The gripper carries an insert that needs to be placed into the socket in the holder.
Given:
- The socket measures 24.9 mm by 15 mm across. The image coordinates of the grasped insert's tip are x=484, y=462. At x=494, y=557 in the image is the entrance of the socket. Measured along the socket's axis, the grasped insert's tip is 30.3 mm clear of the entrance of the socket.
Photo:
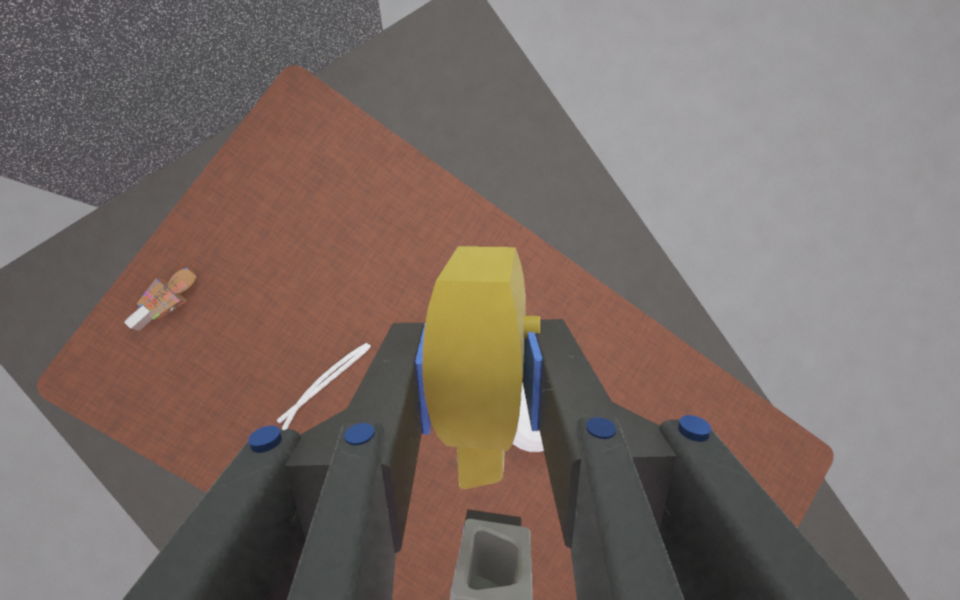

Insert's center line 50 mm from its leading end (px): x=481, y=315
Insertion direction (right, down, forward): [-0.09, 0.99, 0.12]
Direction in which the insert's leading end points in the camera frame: [0.02, 0.92, 0.40]
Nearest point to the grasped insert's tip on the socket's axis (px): x=504, y=466
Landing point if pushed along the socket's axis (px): x=475, y=551
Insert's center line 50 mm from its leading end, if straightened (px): x=499, y=302

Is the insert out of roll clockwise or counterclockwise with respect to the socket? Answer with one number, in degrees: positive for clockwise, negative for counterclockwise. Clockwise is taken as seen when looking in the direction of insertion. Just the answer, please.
+1

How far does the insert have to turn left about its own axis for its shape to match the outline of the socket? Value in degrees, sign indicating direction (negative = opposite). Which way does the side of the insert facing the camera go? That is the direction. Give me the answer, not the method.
-1

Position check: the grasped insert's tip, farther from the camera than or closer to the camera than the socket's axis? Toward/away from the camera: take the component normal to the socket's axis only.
Farther

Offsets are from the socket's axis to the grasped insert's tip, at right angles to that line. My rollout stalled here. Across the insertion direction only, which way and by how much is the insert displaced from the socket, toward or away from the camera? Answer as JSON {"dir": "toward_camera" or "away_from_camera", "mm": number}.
{"dir": "away_from_camera", "mm": 1}

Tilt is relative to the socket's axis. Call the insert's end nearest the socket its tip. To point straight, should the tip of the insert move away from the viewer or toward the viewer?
toward

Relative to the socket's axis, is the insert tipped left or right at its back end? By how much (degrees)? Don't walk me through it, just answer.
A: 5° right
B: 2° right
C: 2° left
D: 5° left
D

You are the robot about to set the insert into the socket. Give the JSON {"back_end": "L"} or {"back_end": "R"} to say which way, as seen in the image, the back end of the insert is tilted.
{"back_end": "L"}
